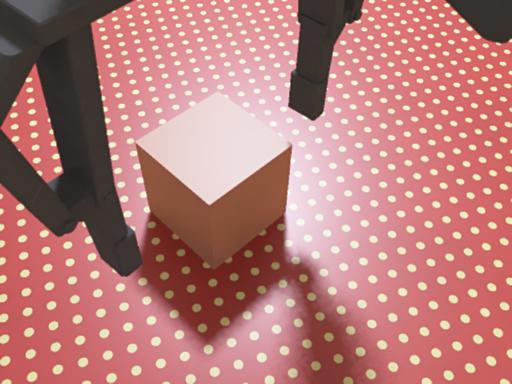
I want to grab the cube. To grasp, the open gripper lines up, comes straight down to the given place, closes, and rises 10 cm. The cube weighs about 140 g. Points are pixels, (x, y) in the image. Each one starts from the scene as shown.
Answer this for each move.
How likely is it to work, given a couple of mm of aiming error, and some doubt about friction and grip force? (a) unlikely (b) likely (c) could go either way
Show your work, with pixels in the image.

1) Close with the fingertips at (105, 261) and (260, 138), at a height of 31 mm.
Way in: clear.
The fingers overlap it by 23 mm from their tips.
Width at the pads: 53 mm
Once gripped, the pads press on it head-on.
Weight: about 140 g
Center of mass: (216, 179), 1 mm horizontally from the middle of where it's gripped
The pads can hold that.
Answer: b

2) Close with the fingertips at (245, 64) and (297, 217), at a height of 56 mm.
Way in: clear.
Between the pads: nothing. They close 3 mm short of it.
Answer: a
